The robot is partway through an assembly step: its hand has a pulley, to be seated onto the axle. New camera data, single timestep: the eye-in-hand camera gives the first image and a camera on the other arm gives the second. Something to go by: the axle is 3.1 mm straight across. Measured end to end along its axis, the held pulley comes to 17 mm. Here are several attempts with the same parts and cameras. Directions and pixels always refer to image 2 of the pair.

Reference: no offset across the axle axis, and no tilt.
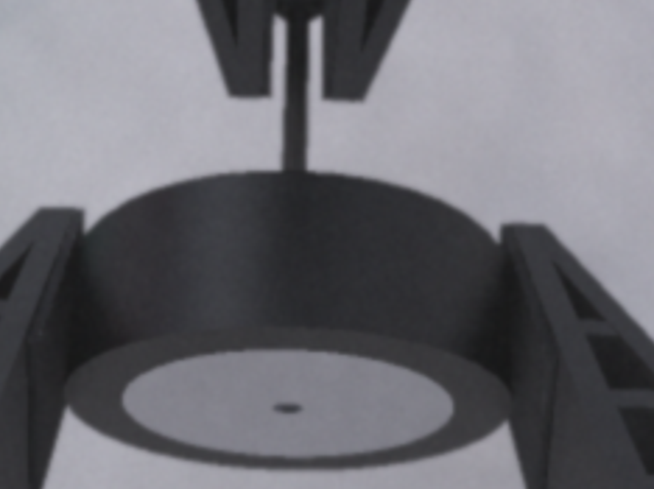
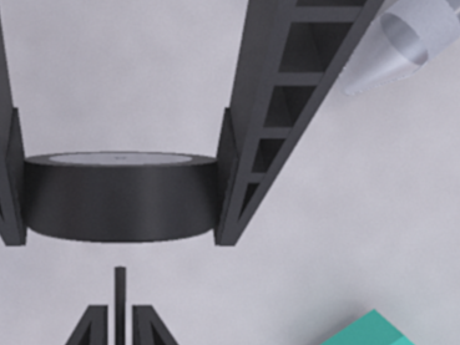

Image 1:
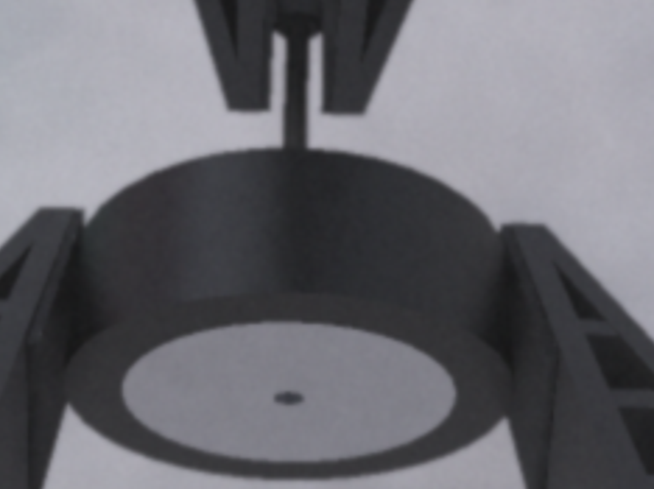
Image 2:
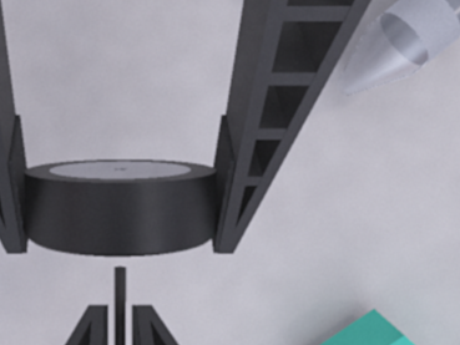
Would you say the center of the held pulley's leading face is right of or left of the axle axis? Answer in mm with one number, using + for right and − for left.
0
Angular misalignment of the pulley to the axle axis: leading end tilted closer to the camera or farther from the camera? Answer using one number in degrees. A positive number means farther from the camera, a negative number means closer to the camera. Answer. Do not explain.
+1
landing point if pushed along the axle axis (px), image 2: (120, 265)
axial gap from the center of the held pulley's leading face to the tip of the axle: 8 mm

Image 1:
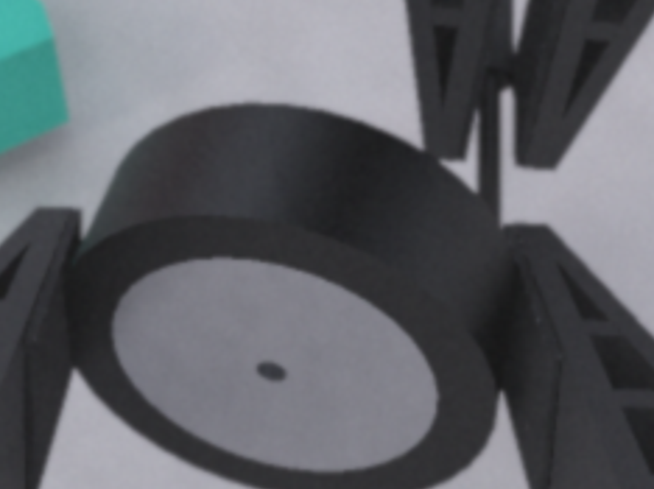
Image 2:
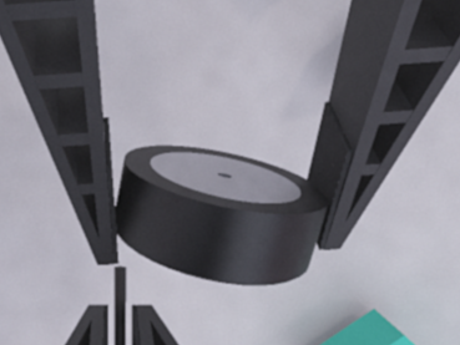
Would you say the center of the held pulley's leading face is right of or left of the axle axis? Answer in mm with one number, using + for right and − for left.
+22
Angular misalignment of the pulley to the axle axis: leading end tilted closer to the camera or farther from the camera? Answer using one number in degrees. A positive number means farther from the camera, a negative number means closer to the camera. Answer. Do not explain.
+10
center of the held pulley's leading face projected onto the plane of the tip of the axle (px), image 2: (208, 274)
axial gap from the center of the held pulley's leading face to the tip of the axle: 8 mm

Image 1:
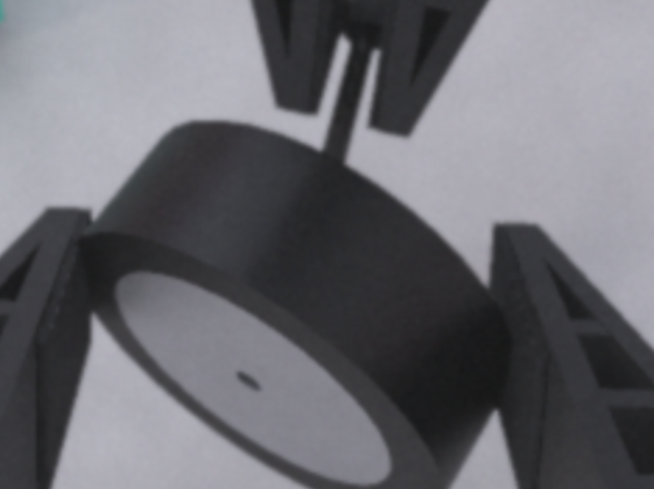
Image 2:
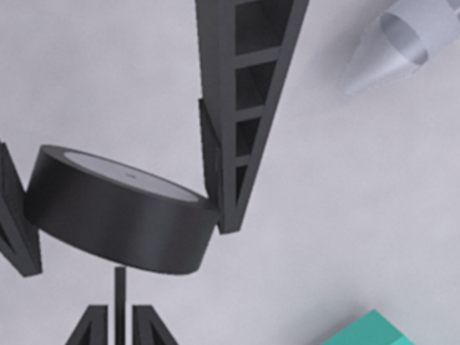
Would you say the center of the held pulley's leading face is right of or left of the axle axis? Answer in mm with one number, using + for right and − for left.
-3
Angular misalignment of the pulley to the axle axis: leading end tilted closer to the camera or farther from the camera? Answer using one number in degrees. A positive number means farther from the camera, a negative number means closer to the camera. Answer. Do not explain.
+1
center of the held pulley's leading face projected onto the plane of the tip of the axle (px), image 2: (109, 266)
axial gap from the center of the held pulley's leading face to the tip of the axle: 8 mm

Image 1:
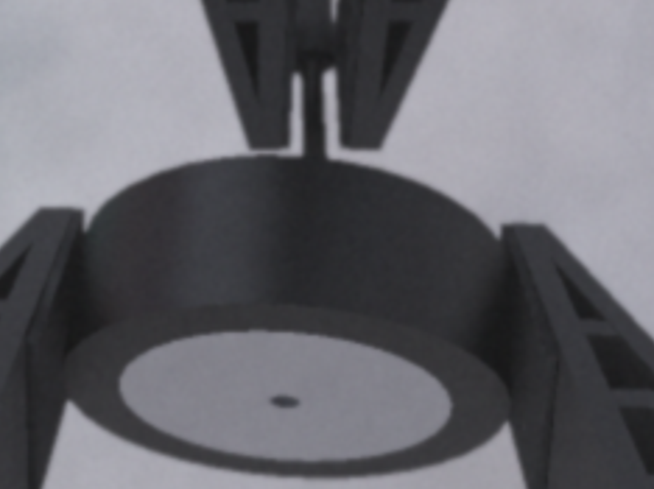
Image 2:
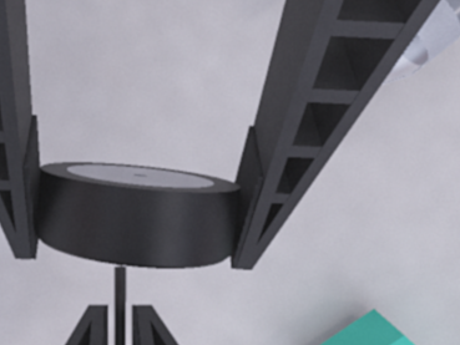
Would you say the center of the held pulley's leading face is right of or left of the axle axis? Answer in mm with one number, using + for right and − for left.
+3
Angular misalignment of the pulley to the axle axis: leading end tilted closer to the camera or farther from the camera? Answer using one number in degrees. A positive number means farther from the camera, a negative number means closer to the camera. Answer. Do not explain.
+1
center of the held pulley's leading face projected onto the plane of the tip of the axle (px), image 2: (132, 273)
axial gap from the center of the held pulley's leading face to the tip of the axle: 8 mm
